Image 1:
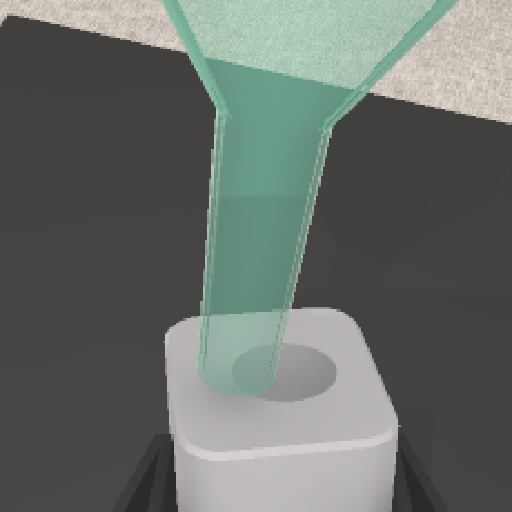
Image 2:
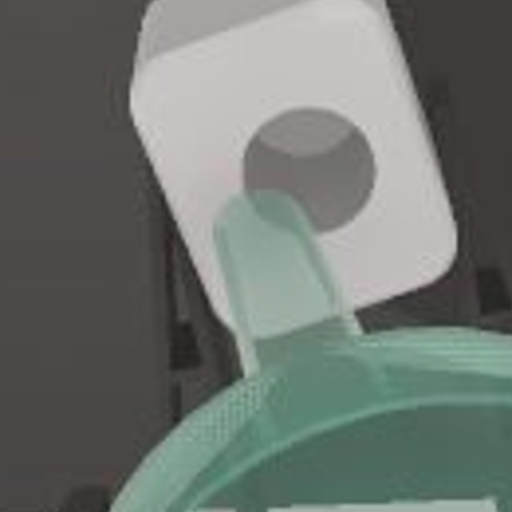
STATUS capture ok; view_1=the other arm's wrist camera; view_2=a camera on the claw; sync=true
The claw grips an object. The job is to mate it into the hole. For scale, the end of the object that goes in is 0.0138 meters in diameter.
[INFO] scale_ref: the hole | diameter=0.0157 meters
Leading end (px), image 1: [236, 371]
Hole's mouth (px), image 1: [284, 371]
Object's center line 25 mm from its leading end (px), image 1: [259, 218]
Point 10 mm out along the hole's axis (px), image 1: [284, 312]
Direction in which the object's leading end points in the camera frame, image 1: [-0.14, 0.74, 0.66]
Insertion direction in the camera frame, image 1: [0.00, 0.81, 0.59]
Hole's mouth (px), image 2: [308, 172]
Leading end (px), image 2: [259, 231]
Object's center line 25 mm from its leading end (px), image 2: [297, 336]
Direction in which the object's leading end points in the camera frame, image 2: [-0.20, -0.55, 0.81]
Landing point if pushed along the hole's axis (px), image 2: [259, 221]
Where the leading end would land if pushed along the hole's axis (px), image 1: [236, 389]
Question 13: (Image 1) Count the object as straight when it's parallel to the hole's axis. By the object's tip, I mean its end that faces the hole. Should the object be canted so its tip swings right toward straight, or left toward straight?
Right
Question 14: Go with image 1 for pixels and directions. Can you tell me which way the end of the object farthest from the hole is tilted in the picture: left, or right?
Right
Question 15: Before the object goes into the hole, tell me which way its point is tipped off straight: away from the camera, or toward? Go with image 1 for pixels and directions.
Away
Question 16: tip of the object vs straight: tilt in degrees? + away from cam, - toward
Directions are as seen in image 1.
+6°
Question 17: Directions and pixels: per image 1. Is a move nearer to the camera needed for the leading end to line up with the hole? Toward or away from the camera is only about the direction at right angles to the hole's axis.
No
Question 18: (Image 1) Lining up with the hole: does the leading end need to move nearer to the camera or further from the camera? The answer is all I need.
Further
